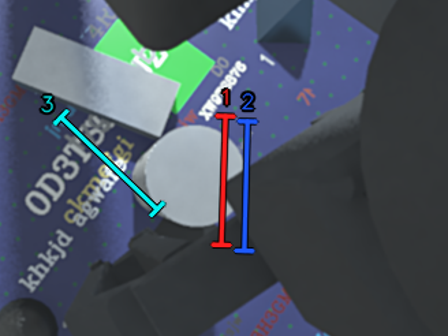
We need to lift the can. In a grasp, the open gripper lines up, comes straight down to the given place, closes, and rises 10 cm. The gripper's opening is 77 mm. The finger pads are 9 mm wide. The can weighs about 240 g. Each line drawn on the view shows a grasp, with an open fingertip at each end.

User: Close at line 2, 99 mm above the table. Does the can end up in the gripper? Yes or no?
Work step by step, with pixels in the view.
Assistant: Open fingertips: [244, 250] and [247, 121]
Way in: clear.
Between the pads: nothing. They close 5 mm to the side of it.
Answer: No
